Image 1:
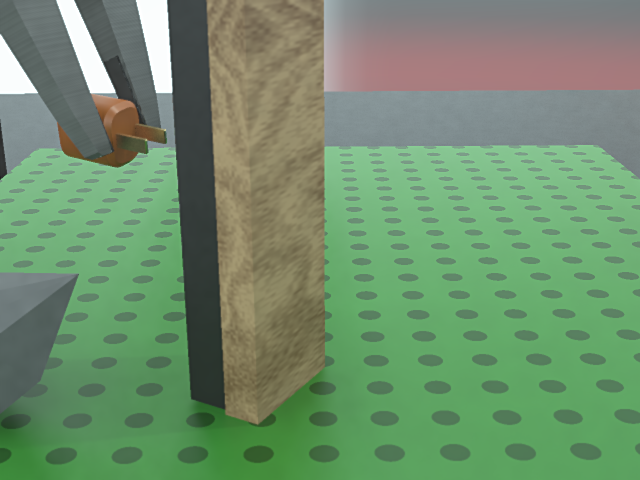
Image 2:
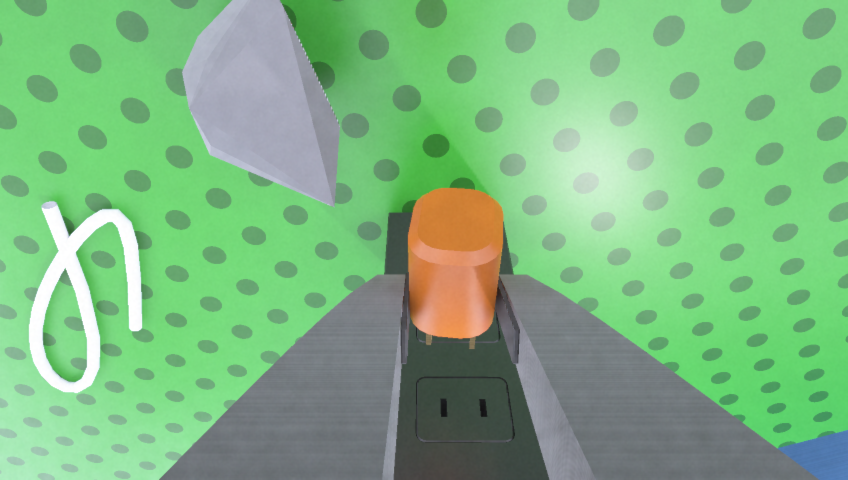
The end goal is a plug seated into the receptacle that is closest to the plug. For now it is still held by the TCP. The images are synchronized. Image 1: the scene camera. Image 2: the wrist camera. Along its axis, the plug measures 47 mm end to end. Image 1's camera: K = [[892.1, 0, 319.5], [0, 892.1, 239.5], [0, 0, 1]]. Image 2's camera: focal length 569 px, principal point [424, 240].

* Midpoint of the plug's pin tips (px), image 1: [156, 141]
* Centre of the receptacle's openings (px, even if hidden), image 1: [217, 137]
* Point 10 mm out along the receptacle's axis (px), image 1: [198, 134]
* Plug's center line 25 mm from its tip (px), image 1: [110, 131]
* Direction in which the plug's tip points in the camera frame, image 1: [0.88, 0.22, -0.43]
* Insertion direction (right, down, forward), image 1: [0.87, 0.16, -0.46]
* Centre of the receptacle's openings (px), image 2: [463, 407]
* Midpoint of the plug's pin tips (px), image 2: [450, 339]
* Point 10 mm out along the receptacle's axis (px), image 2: [465, 388]
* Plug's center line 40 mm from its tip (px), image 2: [455, 239]
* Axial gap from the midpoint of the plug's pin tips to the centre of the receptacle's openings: 28.1 mm
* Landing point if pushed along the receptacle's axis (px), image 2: [447, 396]
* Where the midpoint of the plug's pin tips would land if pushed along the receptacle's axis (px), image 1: [211, 149]
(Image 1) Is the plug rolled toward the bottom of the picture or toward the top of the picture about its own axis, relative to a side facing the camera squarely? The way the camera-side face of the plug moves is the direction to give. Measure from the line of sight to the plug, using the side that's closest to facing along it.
Down
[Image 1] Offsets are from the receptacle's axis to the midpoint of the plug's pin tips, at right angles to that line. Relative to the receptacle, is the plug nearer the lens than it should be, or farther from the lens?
Nearer
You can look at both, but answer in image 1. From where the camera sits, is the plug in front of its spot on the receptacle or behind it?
in front
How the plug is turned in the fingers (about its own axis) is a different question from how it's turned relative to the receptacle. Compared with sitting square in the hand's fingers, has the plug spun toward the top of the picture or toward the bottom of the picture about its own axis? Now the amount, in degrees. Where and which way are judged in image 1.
Down, 7°
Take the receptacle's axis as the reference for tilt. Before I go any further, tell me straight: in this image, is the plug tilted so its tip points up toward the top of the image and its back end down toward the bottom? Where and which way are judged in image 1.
No
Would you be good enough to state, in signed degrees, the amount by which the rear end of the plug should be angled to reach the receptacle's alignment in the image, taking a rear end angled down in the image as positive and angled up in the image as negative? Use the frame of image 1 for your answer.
+3°
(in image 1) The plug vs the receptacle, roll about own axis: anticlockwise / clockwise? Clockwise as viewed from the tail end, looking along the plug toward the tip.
Clockwise
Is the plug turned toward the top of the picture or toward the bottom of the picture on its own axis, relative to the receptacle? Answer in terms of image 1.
Down
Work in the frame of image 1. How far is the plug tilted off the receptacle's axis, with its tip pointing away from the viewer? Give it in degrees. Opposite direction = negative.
+2
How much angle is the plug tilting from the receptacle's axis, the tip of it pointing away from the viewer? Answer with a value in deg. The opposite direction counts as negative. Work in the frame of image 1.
+2
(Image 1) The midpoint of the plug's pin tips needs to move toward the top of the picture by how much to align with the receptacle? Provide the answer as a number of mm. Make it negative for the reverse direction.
+5.5
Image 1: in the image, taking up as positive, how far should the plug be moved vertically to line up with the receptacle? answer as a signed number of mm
+5.5 mm
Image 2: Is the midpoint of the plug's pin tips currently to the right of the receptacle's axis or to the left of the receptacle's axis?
Left
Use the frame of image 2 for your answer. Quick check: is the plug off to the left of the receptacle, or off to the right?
It's off to the left.
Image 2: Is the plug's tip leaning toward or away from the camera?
It's leaning away from the camera.
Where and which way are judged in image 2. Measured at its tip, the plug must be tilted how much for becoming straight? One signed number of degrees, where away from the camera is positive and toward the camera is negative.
-4°
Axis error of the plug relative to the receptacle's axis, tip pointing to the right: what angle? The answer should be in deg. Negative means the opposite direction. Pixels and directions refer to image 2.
0
